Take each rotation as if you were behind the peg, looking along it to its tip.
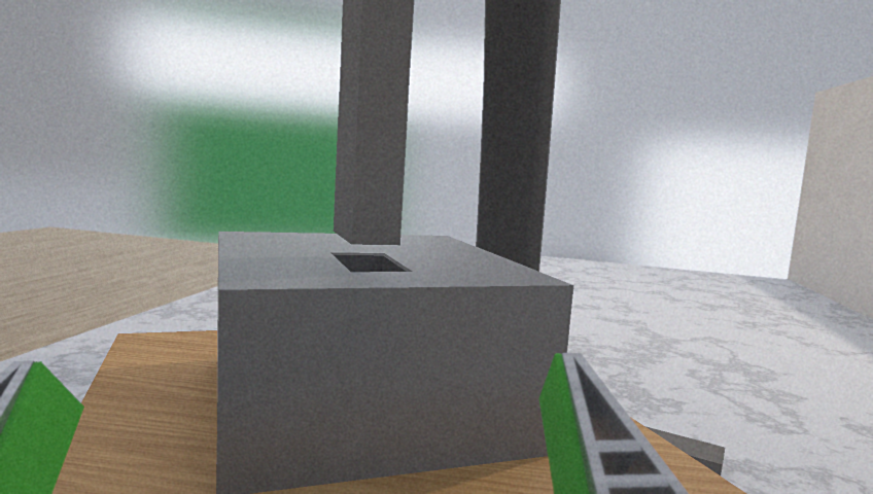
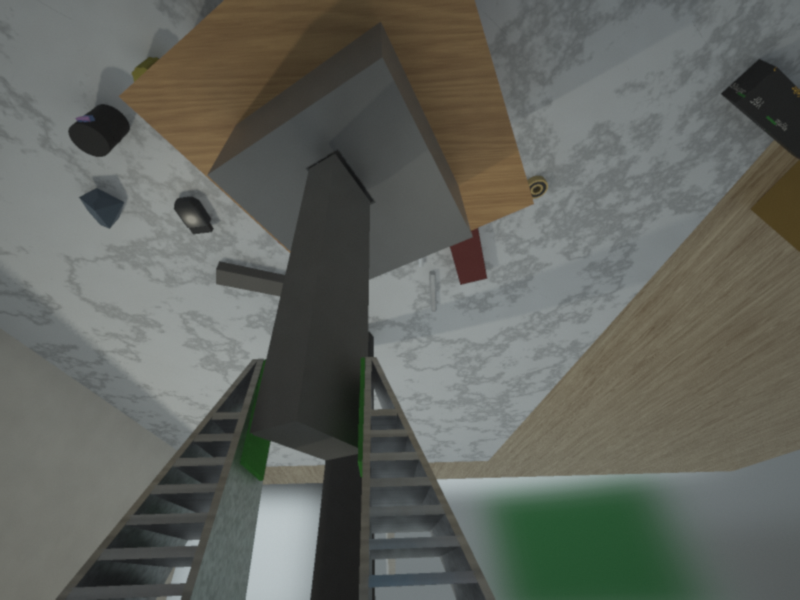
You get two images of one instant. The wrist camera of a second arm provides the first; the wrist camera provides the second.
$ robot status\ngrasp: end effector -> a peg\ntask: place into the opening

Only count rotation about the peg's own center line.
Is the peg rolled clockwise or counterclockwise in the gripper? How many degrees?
30.8° counterclockwise
